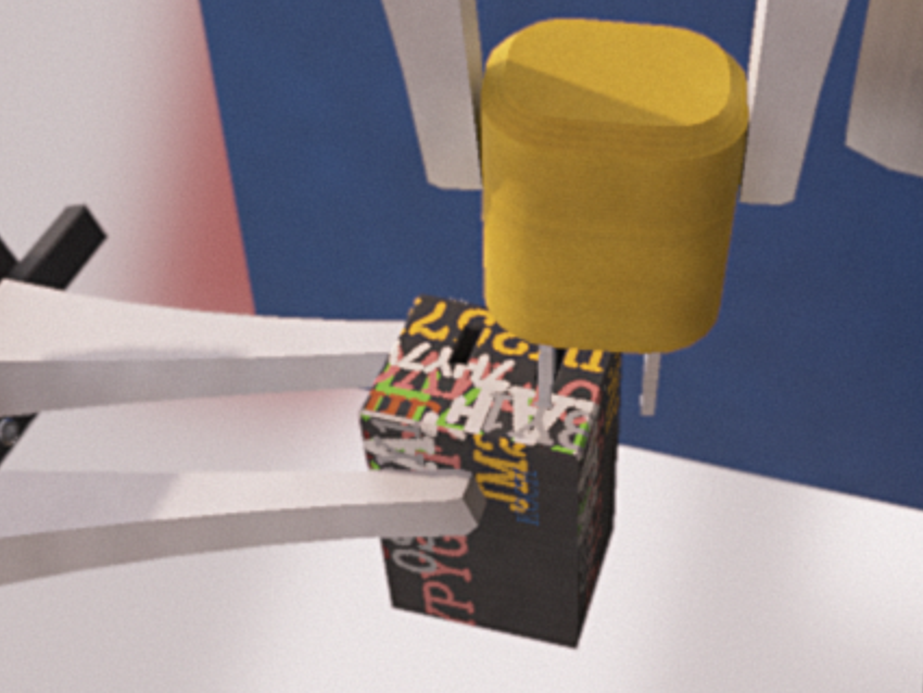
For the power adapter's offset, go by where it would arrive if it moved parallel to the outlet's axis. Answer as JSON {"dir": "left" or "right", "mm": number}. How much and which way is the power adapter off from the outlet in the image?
{"dir": "right", "mm": 12}
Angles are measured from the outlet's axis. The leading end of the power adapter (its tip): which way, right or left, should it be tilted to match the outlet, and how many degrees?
Right, 2°
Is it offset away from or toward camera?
Toward
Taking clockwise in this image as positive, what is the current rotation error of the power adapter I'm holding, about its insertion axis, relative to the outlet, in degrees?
-11°
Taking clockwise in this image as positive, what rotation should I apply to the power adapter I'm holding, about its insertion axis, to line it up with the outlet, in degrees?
+11°
